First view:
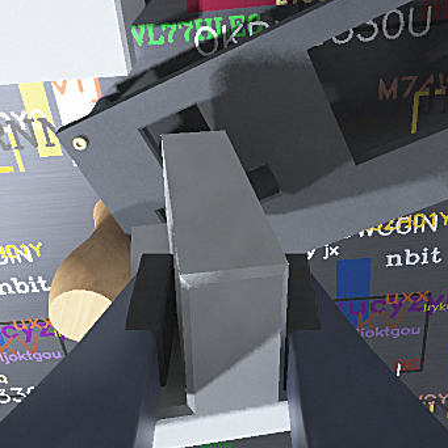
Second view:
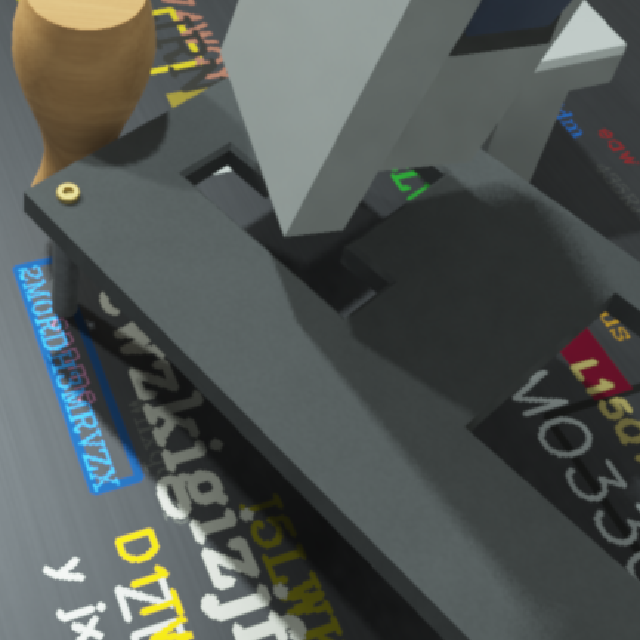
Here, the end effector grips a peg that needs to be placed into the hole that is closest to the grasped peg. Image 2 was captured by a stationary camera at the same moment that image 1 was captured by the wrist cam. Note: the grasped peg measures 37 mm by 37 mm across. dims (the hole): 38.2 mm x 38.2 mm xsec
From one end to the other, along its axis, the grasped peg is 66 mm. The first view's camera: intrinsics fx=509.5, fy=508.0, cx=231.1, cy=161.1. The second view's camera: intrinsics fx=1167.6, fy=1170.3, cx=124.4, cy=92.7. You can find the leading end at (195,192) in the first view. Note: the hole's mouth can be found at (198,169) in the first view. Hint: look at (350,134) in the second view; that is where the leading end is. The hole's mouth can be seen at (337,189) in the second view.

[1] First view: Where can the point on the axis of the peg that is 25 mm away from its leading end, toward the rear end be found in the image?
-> (206,238)
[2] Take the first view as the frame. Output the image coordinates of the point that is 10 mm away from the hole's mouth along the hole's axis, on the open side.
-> (196,185)
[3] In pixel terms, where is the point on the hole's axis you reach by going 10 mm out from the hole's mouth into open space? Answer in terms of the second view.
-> (347,149)
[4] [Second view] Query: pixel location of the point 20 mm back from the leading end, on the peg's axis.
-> (392,58)
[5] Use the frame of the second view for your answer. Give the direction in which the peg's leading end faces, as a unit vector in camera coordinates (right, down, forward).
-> [-0.17, 0.61, 0.77]
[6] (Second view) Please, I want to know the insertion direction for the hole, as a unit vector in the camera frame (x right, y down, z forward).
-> [-0.05, 0.73, 0.68]
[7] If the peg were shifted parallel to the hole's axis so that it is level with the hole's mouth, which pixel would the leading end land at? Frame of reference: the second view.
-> (336,188)
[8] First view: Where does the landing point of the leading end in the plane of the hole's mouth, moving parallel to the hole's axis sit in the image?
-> (198,169)
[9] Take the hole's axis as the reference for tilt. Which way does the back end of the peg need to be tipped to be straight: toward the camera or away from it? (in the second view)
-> The back end needs to be tipped away from the camera.
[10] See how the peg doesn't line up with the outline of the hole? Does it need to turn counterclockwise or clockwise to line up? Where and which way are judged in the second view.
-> counterclockwise
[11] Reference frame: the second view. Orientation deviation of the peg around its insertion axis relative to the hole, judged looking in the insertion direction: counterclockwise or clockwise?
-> clockwise
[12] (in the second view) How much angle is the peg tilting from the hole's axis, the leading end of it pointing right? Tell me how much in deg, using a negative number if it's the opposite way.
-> -9
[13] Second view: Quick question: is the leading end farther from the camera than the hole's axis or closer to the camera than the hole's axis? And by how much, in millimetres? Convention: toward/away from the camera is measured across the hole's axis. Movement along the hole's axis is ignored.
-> 0.1 mm farther
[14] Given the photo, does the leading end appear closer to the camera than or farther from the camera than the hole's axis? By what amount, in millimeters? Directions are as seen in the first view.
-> 0.1 mm farther
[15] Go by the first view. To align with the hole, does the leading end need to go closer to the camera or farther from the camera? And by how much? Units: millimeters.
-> 0.1 mm closer
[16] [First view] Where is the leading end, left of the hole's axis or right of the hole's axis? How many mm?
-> 0.2 mm left
